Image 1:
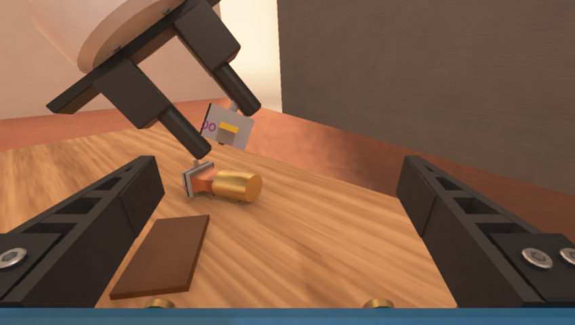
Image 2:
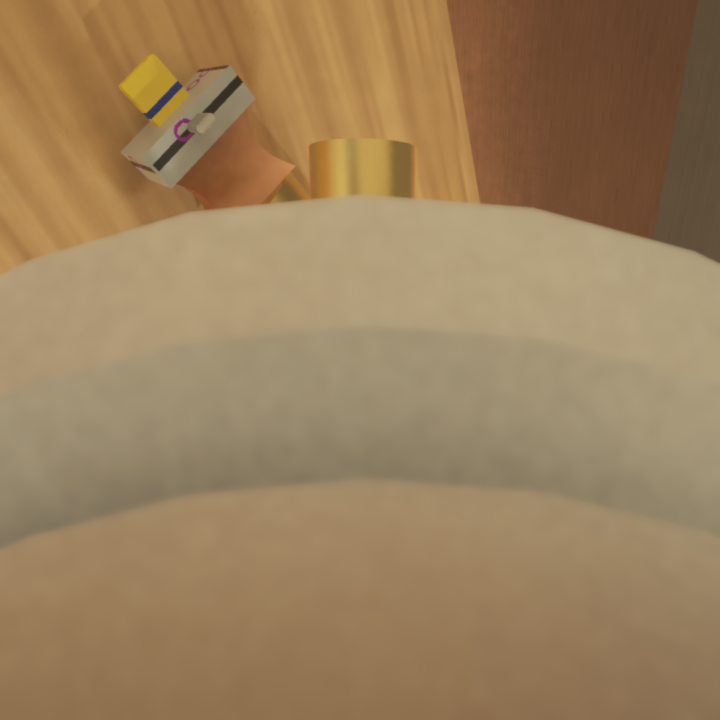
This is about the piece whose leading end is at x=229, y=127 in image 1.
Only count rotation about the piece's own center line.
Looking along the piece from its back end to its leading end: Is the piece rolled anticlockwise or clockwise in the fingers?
Clockwise

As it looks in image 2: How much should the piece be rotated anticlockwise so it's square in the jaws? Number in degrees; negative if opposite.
30
